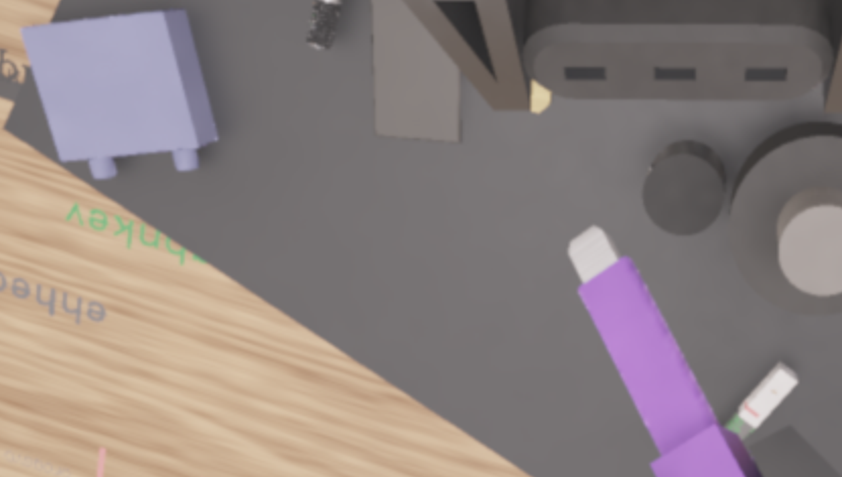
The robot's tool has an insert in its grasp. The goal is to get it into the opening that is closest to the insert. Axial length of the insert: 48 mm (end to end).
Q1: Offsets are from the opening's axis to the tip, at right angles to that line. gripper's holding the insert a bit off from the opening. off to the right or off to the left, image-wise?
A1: to the right

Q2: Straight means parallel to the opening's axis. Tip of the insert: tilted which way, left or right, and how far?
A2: 26° to the left

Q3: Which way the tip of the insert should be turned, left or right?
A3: It should be turned to the right.

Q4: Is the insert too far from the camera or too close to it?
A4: Too far from the camera, by 3.0 mm.

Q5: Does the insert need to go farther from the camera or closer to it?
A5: Closer to the camera, by 3.0 mm.

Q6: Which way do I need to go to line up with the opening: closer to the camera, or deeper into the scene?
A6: Closer to the camera.

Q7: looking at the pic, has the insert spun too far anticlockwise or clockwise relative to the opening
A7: anticlockwise
